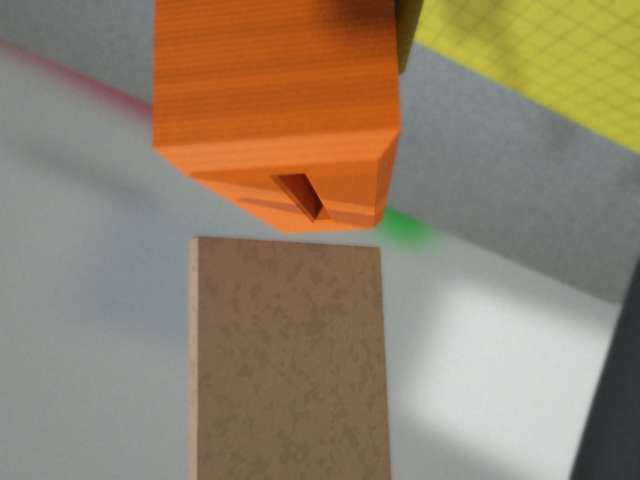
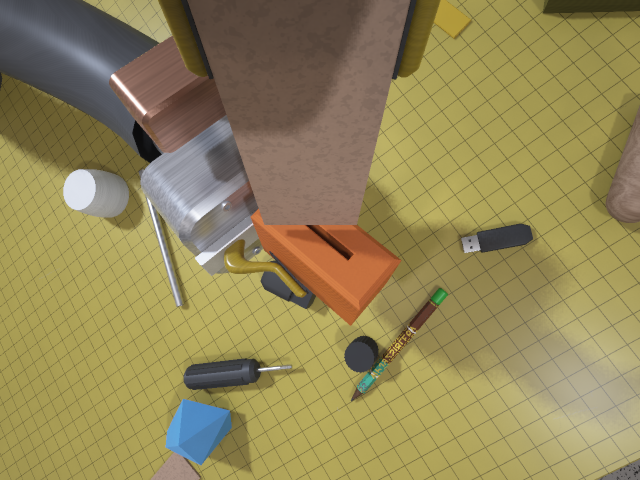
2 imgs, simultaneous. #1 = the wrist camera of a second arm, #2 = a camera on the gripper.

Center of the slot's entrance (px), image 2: (316, 228)
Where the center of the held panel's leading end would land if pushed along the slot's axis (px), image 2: (310, 228)
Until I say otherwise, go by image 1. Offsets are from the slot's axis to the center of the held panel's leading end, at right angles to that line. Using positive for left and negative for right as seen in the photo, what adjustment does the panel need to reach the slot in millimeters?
-1.6 mm
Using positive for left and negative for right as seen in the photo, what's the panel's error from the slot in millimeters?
+1.6 mm
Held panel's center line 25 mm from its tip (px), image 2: (309, 190)
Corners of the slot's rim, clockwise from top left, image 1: (274, 176), (303, 174), (331, 222), (315, 222)
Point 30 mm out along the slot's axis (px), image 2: (315, 192)
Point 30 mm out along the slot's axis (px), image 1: (316, 404)
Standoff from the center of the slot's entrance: 6.1 mm
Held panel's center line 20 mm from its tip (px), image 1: (304, 379)
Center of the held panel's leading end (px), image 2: (310, 221)
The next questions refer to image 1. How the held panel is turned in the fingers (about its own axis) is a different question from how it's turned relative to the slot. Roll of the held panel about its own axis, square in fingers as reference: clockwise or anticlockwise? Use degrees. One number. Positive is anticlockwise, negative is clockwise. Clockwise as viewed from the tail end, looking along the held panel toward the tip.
0
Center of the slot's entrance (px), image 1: (311, 205)
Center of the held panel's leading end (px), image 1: (301, 243)
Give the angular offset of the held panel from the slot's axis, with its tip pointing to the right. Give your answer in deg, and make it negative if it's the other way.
0
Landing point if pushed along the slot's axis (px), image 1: (300, 204)
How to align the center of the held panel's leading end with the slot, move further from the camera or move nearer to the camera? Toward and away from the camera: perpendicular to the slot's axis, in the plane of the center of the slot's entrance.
Further
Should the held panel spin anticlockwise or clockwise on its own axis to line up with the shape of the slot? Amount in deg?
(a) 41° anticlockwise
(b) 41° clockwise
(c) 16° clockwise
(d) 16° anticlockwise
b
